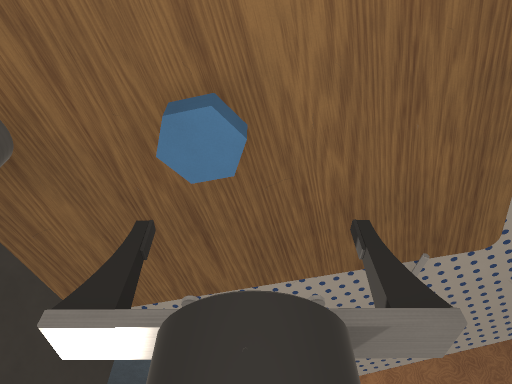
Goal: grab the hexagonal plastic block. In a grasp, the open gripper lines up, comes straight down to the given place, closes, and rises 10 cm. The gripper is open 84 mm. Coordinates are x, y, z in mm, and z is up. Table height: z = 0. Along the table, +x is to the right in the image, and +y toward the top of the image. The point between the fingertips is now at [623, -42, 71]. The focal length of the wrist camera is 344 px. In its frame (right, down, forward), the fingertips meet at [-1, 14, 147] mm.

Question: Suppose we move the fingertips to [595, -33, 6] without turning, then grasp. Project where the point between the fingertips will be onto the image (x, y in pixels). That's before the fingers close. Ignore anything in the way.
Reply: [202, 130]

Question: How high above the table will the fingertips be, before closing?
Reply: 6 mm

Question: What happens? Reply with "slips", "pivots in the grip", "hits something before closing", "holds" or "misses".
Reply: holds
